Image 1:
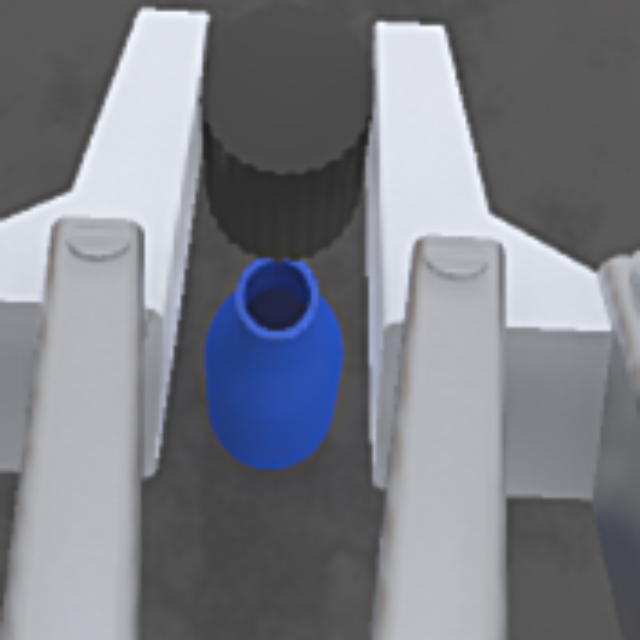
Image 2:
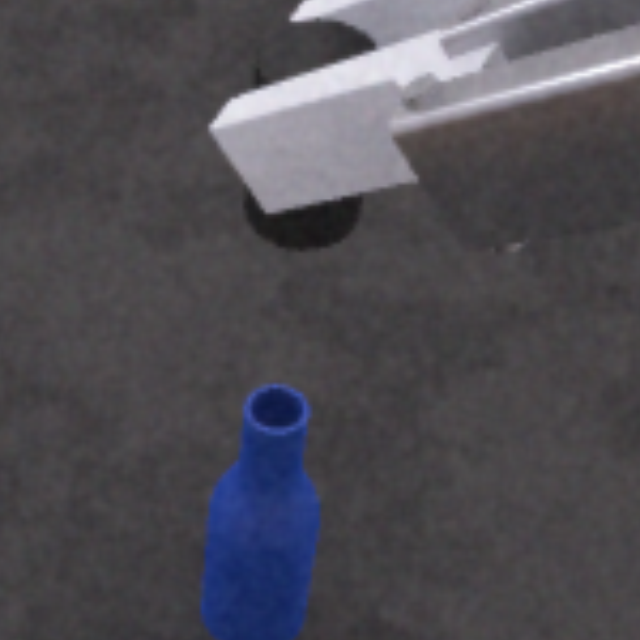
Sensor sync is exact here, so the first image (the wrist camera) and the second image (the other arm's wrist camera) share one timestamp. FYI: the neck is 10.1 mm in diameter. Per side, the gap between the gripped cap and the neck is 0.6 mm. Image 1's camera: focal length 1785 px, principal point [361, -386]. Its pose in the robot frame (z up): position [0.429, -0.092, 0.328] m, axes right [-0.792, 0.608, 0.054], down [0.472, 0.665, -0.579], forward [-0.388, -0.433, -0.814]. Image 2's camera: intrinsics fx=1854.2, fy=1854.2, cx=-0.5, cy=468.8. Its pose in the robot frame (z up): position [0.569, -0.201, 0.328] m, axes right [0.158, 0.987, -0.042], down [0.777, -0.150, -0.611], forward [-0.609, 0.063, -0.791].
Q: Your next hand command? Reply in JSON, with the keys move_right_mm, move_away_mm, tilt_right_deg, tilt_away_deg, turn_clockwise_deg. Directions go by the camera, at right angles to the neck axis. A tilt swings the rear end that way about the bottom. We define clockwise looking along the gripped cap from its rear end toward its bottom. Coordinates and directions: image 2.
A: {"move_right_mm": -0.2, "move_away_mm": 0.1, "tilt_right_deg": 0, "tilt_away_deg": 0, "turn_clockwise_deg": 0}
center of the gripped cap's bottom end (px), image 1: [283, 182]
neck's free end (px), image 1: [276, 295]
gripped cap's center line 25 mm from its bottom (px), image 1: [287, 93]
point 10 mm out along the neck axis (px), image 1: [278, 272]
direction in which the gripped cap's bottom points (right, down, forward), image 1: [-0.05, 0.58, 0.81]
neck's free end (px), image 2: [276, 408]
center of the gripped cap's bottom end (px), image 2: [301, 209]
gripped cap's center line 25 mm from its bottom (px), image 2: [317, 68]
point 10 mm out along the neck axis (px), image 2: [281, 367]
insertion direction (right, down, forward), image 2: [0.04, 0.61, 0.79]
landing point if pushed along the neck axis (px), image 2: [277, 409]
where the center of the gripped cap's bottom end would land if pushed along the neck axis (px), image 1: [276, 297]
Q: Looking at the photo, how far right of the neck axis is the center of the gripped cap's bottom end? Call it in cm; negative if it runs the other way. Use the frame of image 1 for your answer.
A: 0.00
